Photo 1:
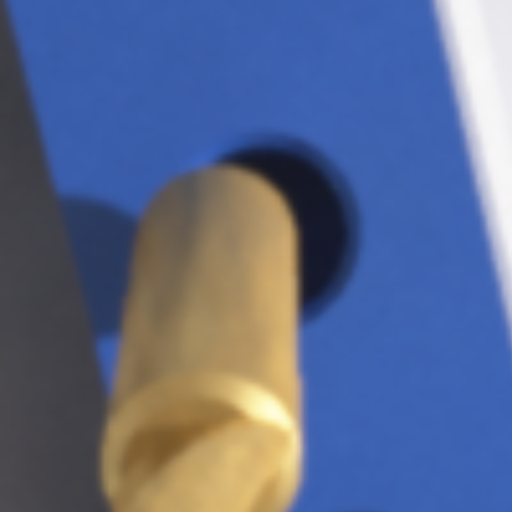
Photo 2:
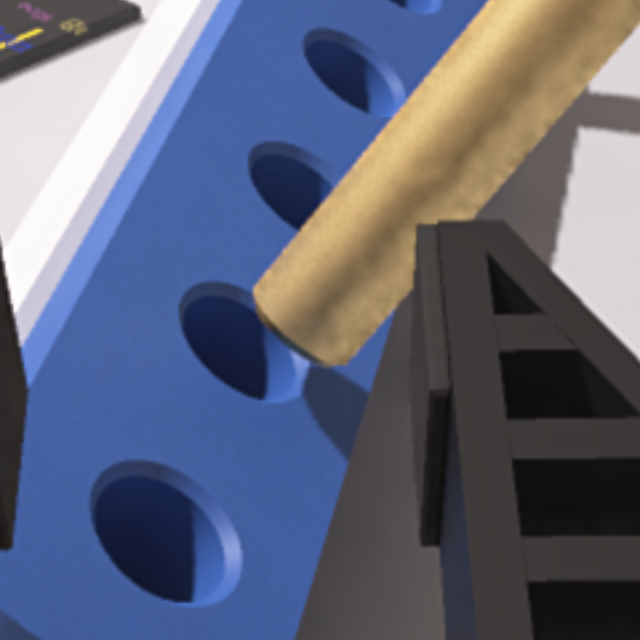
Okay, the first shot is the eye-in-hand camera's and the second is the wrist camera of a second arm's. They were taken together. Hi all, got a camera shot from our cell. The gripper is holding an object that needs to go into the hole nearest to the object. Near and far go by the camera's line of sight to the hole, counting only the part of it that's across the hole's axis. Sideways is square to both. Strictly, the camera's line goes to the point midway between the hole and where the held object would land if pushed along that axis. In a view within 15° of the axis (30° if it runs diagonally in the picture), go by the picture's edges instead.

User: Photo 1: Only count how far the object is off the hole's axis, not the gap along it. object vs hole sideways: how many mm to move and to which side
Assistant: 3.3 mm, right
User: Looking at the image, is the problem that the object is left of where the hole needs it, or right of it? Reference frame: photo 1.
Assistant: It's left of it.
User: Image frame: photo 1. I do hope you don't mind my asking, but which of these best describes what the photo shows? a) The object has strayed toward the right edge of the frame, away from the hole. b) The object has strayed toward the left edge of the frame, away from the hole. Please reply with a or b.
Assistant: b
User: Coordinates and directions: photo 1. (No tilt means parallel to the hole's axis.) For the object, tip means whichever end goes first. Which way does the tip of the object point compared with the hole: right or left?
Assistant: Left
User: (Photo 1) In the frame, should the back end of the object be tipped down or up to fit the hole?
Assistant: up
